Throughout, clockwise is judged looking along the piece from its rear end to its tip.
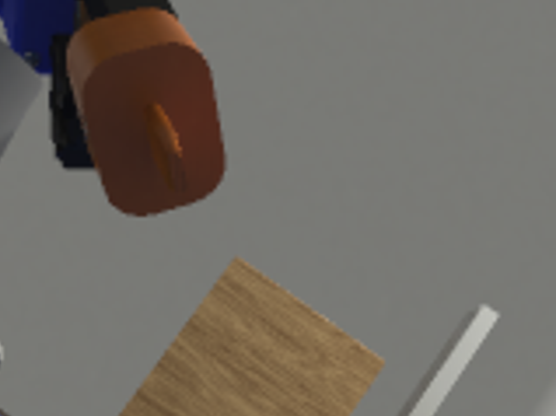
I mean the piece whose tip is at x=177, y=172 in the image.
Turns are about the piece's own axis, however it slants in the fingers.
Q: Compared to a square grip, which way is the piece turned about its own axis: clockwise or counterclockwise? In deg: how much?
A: Clockwise, 18 degrees
